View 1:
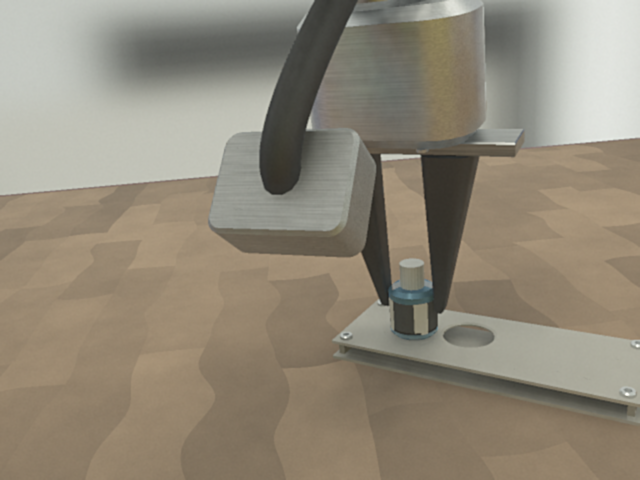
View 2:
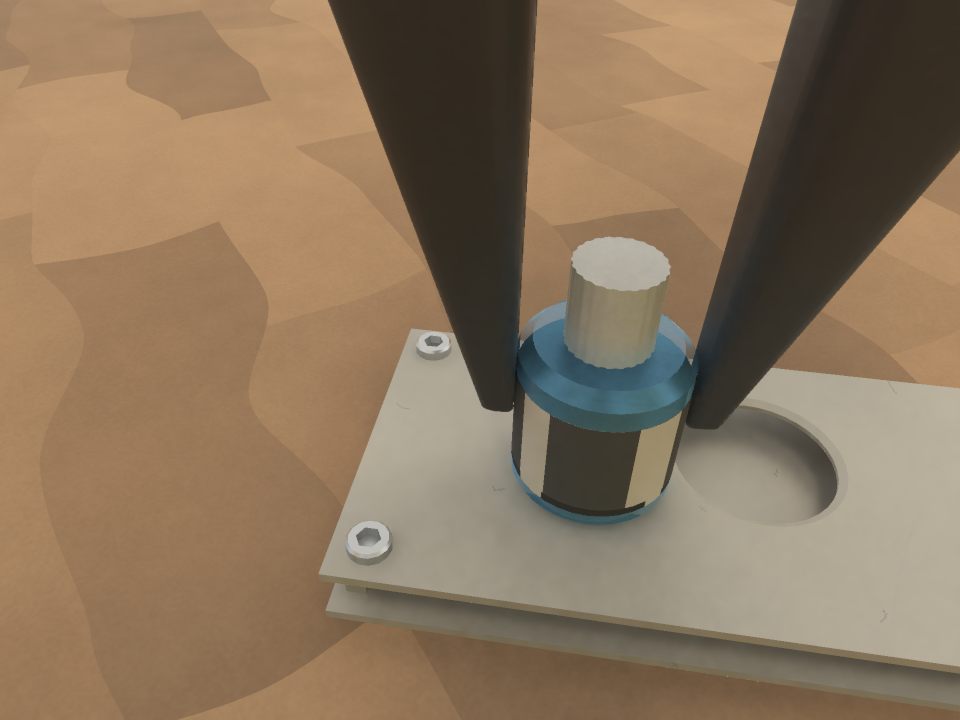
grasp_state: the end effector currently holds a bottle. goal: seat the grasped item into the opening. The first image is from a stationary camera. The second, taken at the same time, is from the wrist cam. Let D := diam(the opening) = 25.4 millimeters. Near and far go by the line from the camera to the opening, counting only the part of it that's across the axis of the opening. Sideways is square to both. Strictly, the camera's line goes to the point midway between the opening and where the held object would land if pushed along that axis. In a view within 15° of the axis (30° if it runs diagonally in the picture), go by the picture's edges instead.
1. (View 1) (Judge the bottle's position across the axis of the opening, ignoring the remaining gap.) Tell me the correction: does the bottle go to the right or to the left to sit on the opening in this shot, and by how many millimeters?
To the right, 27 millimeters
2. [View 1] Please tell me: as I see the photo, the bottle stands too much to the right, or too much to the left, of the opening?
Too much to the left
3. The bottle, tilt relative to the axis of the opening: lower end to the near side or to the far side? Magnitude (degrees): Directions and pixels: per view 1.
far side, 1.2°
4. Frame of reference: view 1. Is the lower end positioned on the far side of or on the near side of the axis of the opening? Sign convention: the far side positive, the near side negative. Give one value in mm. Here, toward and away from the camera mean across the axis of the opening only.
+2
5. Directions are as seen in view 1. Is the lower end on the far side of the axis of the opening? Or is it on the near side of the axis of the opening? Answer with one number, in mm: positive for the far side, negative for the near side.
+2
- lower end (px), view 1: [414, 331]
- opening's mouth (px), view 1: [468, 334]
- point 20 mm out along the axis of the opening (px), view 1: [468, 297]
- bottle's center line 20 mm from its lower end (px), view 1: [412, 295]
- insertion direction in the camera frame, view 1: [0.07, 0.95, 0.31]
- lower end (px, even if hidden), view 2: [588, 468]
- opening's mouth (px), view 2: [755, 456]
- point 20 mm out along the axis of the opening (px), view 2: [789, 357]
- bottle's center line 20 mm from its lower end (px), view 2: [603, 370]
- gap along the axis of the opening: 0 mm
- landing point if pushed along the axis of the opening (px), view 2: [588, 470]
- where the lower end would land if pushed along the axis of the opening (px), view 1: [414, 331]
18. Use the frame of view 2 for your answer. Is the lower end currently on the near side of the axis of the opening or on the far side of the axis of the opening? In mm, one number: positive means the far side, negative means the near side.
-13
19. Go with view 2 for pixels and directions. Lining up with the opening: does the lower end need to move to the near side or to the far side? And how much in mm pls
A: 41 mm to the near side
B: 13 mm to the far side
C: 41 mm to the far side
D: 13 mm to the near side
B
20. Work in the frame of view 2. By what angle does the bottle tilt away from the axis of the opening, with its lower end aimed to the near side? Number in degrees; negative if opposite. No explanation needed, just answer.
-1.3
